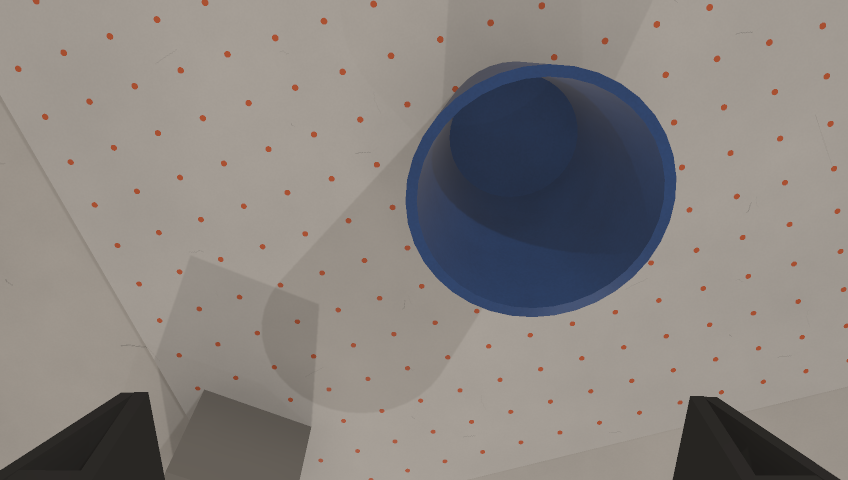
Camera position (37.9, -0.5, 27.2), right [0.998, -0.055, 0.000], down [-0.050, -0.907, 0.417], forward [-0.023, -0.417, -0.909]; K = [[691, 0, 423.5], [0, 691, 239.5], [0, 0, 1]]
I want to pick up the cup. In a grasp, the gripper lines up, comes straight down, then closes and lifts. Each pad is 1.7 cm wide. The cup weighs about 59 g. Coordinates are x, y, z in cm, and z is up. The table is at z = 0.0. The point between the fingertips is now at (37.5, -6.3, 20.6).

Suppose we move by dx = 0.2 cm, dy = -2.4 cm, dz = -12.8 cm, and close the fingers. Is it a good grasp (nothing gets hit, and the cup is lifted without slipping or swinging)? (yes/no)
no

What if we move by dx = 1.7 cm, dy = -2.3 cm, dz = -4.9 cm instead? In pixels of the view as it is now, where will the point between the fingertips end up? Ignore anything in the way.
(512, 366)
